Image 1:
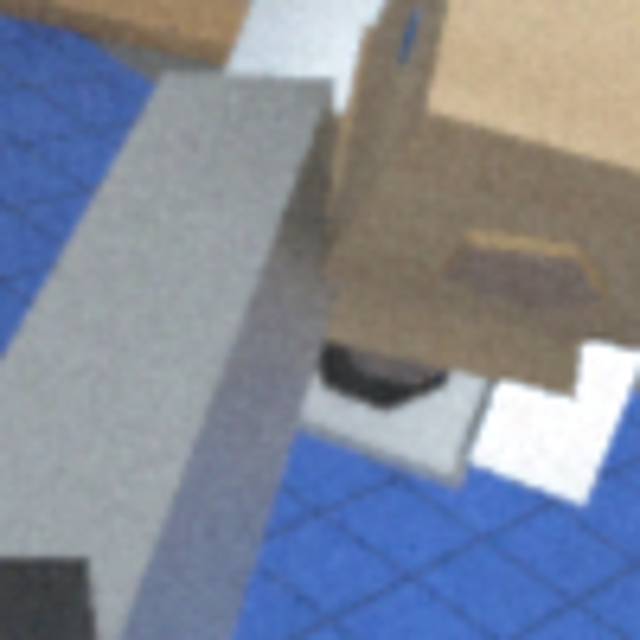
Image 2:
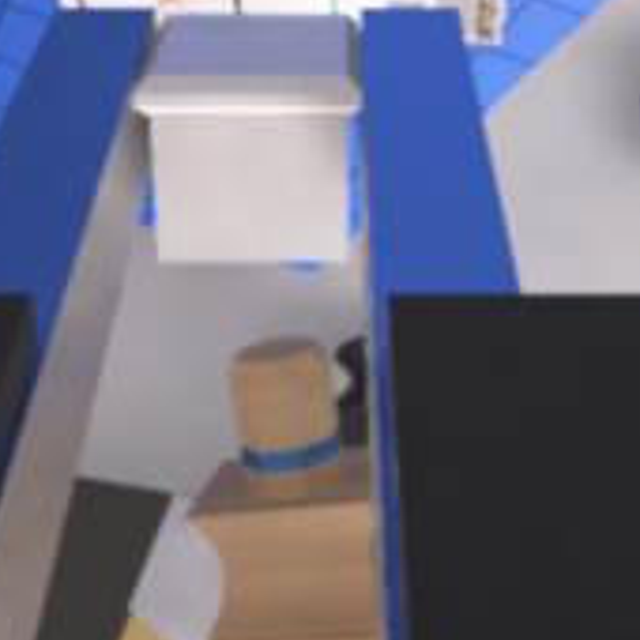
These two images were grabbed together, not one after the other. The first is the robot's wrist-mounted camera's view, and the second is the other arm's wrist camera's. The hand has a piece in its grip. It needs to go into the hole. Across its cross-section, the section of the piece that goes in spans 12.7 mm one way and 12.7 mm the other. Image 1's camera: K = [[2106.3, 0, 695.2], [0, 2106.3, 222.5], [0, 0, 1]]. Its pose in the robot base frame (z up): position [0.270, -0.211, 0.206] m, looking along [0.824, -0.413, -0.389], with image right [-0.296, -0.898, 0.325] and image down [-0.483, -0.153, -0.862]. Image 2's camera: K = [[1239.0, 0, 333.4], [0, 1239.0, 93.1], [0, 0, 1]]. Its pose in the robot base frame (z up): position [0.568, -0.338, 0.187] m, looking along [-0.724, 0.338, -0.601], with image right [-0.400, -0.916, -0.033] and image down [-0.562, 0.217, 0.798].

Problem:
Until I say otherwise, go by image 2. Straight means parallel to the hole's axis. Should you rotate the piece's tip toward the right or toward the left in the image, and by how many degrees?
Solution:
Toward the right, 8.3°
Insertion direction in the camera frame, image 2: [0.00, -0.93, -0.37]
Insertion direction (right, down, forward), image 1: [-0.11, 0.11, 0.99]
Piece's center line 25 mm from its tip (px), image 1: (470, 227)
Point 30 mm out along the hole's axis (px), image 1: (371, 304)
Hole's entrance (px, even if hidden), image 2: (258, 218)
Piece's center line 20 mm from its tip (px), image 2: (299, 493)
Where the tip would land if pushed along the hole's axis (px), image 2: (272, 218)
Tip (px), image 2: (275, 349)
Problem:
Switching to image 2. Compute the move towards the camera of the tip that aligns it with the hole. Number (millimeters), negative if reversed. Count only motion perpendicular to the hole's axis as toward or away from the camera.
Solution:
-0.3
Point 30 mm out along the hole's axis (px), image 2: (263, 412)
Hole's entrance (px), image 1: (385, 327)
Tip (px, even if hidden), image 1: (396, 318)
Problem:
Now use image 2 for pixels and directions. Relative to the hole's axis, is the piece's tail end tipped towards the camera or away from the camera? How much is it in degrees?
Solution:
Towards, 18.9 degrees
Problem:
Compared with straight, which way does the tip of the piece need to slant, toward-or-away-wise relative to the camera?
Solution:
Toward the camera
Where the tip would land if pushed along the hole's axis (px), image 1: (402, 331)
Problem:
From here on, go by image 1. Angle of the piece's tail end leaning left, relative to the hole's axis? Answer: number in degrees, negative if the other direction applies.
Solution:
-15.2
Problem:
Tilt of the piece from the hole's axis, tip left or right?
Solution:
Left
